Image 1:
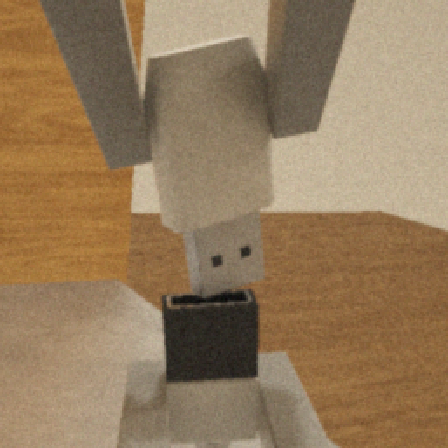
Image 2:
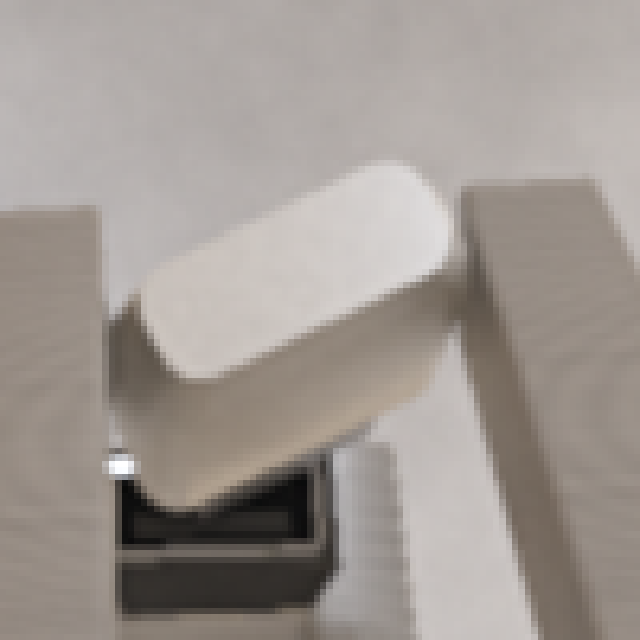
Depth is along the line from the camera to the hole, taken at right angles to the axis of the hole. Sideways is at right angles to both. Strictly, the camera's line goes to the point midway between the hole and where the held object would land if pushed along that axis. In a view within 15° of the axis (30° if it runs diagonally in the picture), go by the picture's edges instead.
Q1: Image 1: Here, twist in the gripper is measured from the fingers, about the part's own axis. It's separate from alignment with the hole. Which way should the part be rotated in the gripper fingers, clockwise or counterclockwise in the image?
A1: Clockwise
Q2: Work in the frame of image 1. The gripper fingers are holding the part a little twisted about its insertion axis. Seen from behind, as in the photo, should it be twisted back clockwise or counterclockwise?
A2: Clockwise
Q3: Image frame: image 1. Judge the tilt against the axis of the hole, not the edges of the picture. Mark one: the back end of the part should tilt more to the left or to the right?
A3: right
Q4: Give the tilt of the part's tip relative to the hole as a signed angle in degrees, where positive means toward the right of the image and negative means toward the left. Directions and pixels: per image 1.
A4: +6°
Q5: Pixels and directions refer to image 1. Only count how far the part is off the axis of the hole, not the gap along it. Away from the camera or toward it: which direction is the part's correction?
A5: Toward the camera.
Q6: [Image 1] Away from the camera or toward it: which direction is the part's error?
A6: Away from the camera.
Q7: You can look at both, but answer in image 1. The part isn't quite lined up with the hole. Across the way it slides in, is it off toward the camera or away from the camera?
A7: away
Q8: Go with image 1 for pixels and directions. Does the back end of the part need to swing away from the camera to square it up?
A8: Yes
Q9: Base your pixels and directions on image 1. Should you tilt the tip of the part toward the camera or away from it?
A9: toward
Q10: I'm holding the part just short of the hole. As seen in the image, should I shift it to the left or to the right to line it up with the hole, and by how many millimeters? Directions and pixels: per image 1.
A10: To the left, 3.4 mm
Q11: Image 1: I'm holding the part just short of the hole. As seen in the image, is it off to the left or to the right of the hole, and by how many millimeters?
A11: To the right, 3.4 mm
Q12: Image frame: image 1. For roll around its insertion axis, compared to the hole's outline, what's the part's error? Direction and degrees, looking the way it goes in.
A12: Counterclockwise 23°
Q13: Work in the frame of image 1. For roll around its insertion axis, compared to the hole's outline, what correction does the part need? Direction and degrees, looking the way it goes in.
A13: Clockwise 23°
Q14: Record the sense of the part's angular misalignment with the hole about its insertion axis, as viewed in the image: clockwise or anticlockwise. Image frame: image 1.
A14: anticlockwise
